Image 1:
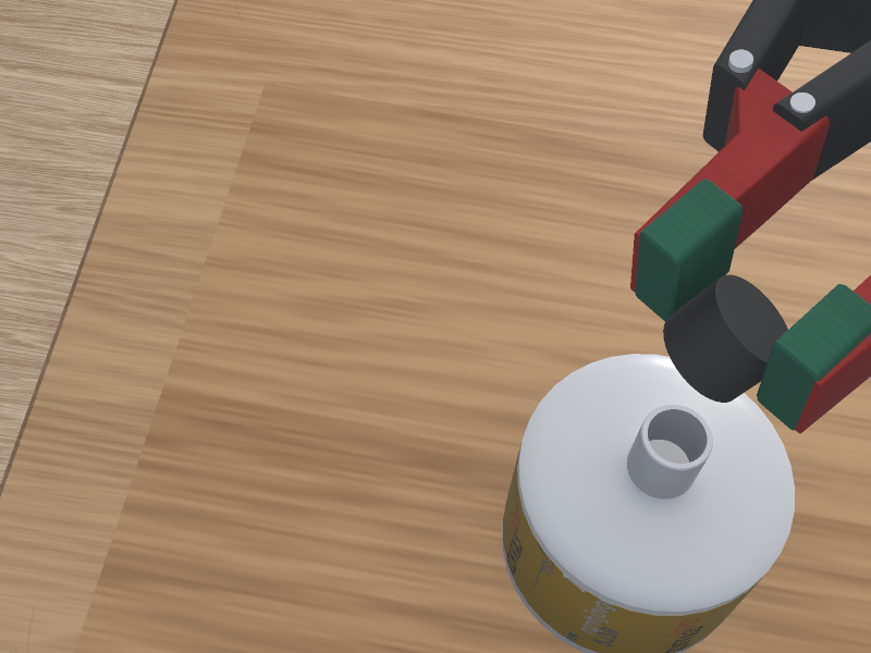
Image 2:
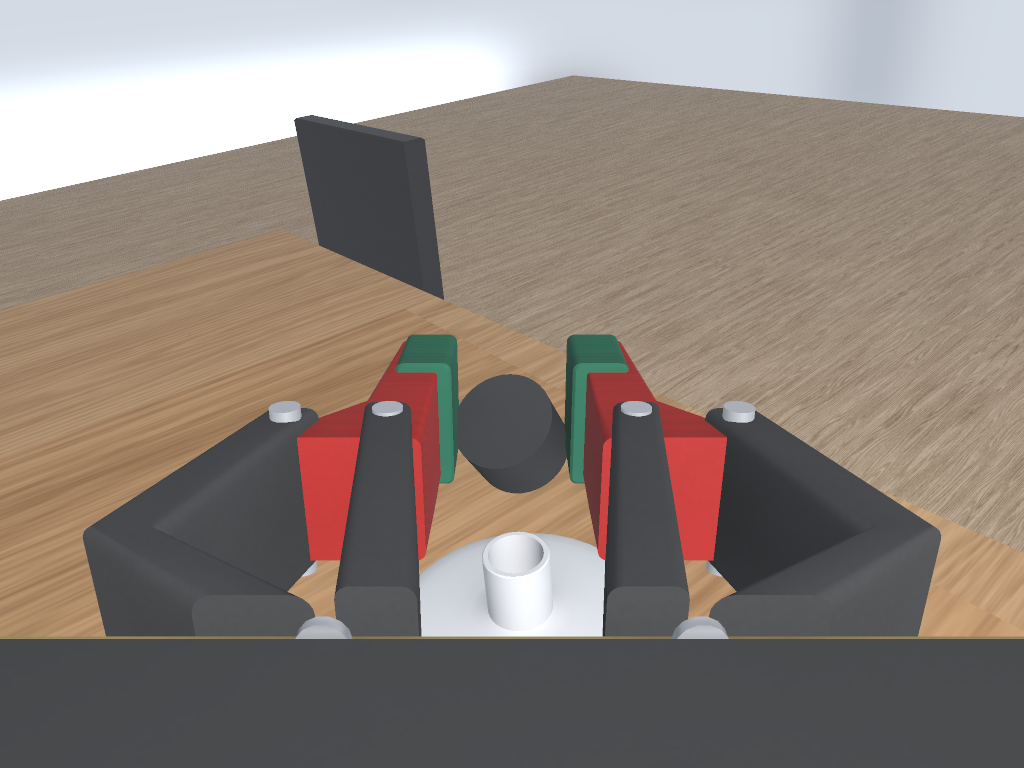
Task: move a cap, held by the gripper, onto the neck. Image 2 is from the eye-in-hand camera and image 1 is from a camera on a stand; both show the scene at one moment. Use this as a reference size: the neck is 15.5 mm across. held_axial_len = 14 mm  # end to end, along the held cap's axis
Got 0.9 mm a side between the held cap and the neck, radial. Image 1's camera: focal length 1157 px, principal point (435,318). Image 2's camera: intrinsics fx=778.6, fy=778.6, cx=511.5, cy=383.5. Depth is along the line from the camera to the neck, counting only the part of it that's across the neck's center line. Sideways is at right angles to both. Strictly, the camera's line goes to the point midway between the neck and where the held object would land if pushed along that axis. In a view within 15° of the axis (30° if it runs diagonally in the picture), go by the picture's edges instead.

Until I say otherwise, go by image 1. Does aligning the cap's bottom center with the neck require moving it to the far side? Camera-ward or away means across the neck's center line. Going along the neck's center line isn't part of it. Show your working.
Image 1: bottom at (700,358), neck at (677,436)
Image 2: bottom at (522,448), neck at (515,553)
Let g be the gap along the axis, d the offset away from image 1's camera, and s the offset to the right in image 1
s ≈ -2.9 mm
In image 1 it looks 15.4 mm out along the axis: 0.47 g + 0.88 d + 0.01 s = 15.4
In image 2 it looks 21.1 mm out along the axis: 0.74 g - 0.64 d - 0.19 s = 21.1
Solving: g = 29.4 mm, d = 1.8 mm
=> no
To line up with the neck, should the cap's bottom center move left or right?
right
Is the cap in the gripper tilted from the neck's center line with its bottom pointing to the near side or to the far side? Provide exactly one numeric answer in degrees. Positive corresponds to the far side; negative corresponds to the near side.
-25
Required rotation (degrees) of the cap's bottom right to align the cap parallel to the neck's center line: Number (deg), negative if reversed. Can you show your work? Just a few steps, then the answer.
Bottom at (700,358)
10 mm back along its center line: (739,330)
If it were straight, that would be at (713,332)
The difference has a component of 21.9 px right
At about 5.51 px/mm, that's 21.9 / 5.51 = 4.0 mm
Its tail end leans asin(4.0 / 10) = 24° that way, so its bottom points left
=> 24
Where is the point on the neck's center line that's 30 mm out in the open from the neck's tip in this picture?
(712,370)
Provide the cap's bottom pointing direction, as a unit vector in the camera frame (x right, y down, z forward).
[-0.57, 0.53, 0.62]
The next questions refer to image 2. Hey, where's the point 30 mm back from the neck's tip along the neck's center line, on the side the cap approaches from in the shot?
(506,443)
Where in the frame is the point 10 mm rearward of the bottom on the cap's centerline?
(508,428)
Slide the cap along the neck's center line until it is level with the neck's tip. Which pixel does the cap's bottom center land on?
(530,554)
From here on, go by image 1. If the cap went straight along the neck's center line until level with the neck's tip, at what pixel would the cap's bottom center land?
(668,423)
